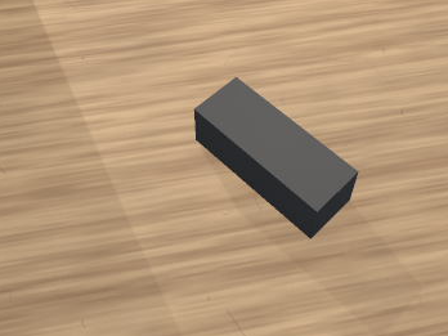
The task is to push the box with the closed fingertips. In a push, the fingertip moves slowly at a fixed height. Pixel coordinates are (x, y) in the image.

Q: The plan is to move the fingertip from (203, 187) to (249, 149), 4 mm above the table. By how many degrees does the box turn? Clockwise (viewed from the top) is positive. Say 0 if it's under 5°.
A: 26
